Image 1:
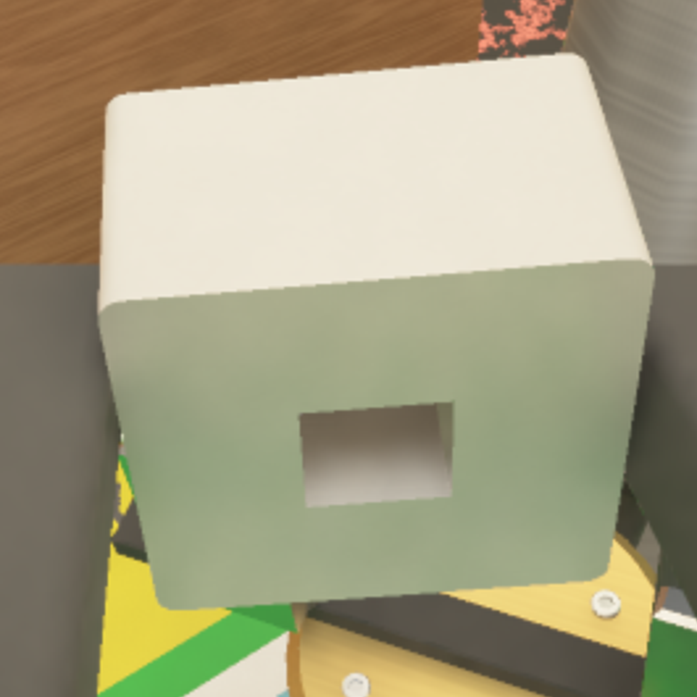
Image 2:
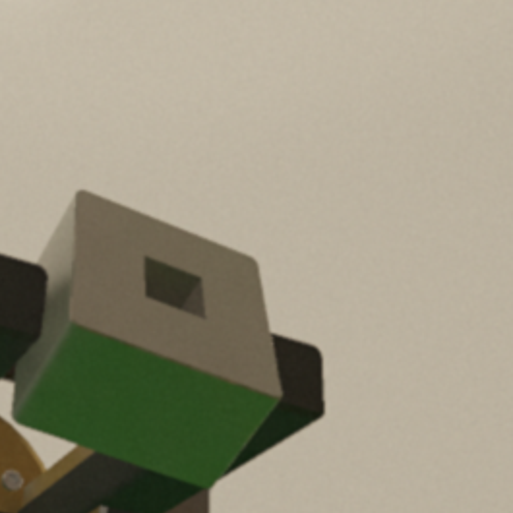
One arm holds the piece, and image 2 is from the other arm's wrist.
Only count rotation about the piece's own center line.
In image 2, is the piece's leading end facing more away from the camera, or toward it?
Toward

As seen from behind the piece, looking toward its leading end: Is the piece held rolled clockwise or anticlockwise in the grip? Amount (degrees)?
6° anticlockwise

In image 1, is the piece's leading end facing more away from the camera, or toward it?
Away

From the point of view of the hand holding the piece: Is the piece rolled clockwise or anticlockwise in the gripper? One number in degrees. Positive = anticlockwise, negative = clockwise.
+6
